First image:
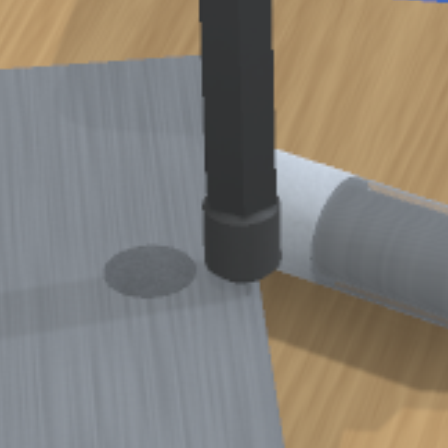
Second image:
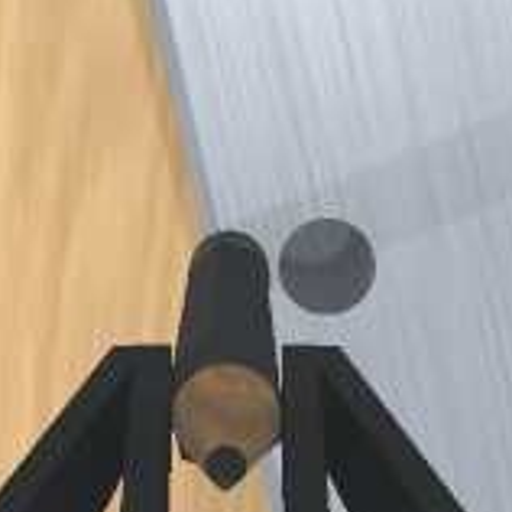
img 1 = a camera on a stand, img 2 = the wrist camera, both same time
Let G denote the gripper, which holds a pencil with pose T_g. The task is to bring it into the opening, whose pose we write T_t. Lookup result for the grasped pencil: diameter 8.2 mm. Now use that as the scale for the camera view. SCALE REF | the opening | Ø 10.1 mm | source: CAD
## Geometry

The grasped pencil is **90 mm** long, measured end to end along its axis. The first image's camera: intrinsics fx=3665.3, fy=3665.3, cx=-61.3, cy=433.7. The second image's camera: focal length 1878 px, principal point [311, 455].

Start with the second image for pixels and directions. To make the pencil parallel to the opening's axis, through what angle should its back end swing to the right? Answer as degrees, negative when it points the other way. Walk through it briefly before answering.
Leading end at [229, 269]
50 mm back along its center line: [227, 356]
If it were straight, that would be at [227, 356]
The difference has a component of 0.0 px to the right
At about 13.0 px/mm, that's 0.0 / 13.0 = 0.0 mm
Its back end leans asin(0.0 / 50) = 0° that way
Answer: 0
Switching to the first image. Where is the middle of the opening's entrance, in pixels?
[149, 271]
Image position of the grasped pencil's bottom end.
[243, 266]
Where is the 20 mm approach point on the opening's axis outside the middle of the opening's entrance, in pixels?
[142, 113]
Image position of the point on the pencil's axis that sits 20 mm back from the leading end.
[238, 107]
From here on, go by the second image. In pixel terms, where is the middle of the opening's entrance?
[327, 266]
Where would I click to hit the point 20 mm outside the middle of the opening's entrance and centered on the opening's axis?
[337, 295]
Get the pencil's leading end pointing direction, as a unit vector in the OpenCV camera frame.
[-0.04, -0.23, 0.97]
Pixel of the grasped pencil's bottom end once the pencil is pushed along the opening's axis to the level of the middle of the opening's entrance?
[229, 267]
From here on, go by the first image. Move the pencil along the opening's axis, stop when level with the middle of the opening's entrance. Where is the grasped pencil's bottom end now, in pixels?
[243, 276]
